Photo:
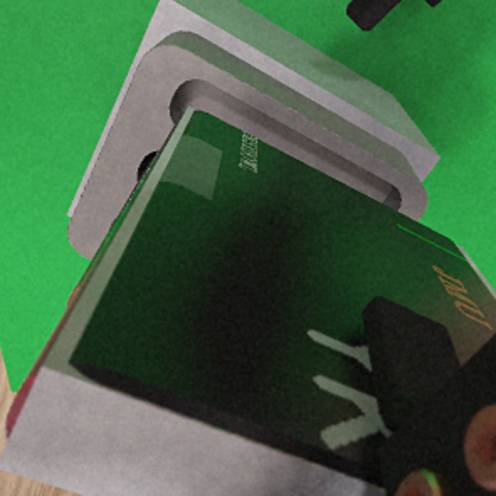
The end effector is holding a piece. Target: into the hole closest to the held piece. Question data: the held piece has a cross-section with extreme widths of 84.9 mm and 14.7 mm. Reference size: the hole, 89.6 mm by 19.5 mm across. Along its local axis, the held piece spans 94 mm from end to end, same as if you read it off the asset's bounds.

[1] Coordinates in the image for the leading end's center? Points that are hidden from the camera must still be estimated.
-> (321, 200)

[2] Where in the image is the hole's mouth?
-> (290, 159)

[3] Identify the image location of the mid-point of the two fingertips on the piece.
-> (361, 358)

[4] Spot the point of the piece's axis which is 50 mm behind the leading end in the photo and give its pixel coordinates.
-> (350, 309)

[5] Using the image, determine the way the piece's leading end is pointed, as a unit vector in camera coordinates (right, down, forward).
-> [-0.04, -0.42, 0.91]

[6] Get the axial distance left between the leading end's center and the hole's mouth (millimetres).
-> 46.0 mm

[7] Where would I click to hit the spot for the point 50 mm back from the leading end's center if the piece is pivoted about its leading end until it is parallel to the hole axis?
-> (341, 321)

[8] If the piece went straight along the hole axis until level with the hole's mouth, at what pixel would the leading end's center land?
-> (311, 142)

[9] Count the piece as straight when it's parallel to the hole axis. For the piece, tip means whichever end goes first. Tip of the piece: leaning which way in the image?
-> Left

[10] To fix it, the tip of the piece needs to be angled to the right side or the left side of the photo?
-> It needs to be angled to the right side.

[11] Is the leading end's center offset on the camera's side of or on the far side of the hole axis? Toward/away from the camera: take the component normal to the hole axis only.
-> Camera's side

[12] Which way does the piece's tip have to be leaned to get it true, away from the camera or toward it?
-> Toward

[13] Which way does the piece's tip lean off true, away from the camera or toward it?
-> Away

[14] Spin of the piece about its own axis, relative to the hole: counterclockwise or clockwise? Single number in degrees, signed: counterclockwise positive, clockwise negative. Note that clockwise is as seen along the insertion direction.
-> 1

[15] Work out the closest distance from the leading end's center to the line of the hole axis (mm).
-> 9.3 mm
